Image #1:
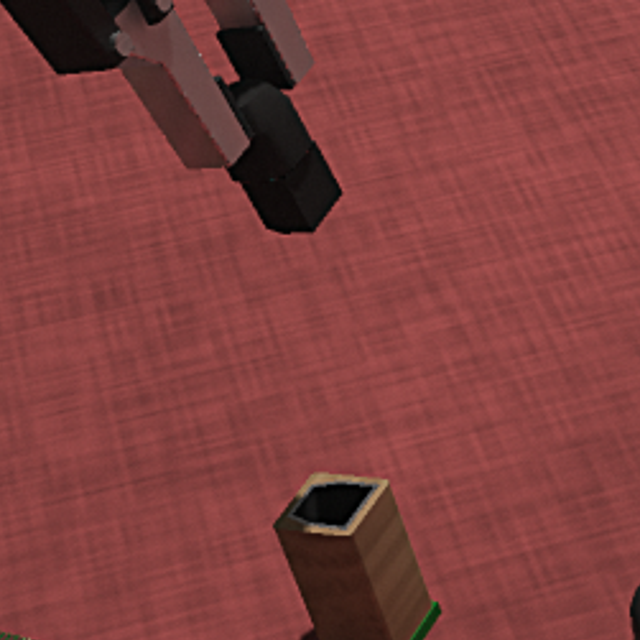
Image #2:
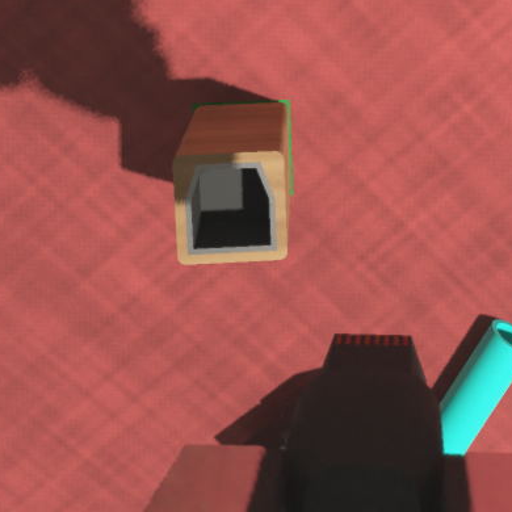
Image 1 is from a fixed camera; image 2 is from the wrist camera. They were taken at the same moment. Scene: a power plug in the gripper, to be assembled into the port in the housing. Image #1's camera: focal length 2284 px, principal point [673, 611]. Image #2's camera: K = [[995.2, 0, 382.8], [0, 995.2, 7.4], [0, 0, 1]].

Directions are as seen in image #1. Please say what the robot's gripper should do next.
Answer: Tilt the power plug's back end 9° to the right, pivoting on its tip. Roll it 2° anticlockwise, as seen from its back end. Move the power plug 16.4 mm to the left and 15.7 mm nearer to the camera. Then guide it straight in.

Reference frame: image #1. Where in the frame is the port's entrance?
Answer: [331, 503]

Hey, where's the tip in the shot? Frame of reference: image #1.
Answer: [302, 214]

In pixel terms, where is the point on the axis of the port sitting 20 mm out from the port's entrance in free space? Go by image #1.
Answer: [305, 435]

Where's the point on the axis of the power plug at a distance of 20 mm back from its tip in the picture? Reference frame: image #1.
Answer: [261, 140]

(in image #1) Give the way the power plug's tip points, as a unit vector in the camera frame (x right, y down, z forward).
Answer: [0.34, 0.69, 0.64]

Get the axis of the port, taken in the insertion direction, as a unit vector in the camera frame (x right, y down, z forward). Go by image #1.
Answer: [0.20, 0.74, 0.64]

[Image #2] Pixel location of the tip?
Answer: [371, 390]

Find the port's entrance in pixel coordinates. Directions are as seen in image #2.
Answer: [230, 208]

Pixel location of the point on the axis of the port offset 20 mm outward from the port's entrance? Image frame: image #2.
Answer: [221, 248]

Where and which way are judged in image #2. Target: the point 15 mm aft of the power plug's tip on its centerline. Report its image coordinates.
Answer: [367, 445]

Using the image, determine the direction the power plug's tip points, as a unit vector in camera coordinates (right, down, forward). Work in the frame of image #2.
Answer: [0.02, -0.03, 1.00]

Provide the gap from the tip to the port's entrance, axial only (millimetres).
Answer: 64.1 mm

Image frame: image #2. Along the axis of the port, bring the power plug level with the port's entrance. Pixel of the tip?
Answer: [350, 214]

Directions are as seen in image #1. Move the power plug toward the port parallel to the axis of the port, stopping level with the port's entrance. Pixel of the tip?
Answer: [384, 444]

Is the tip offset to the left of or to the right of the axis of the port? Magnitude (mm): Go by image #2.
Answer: right, 22.7 mm

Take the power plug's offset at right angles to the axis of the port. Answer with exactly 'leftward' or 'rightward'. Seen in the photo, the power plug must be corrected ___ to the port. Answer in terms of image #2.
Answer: leftward
